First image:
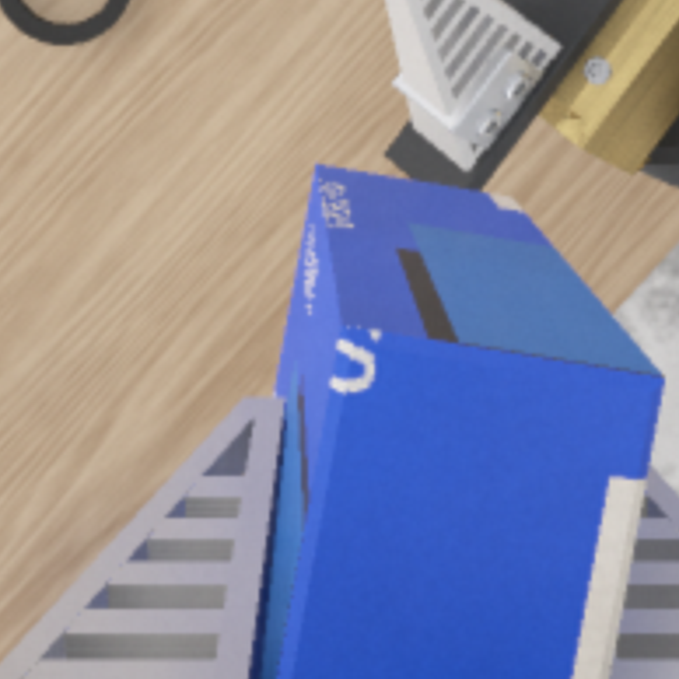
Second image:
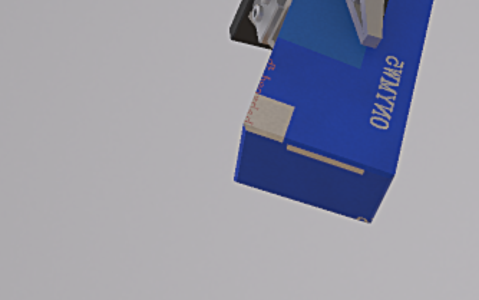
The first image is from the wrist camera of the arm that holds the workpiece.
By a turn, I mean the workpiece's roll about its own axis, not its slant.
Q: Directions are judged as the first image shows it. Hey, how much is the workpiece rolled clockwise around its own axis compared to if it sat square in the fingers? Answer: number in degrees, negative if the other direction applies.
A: 10
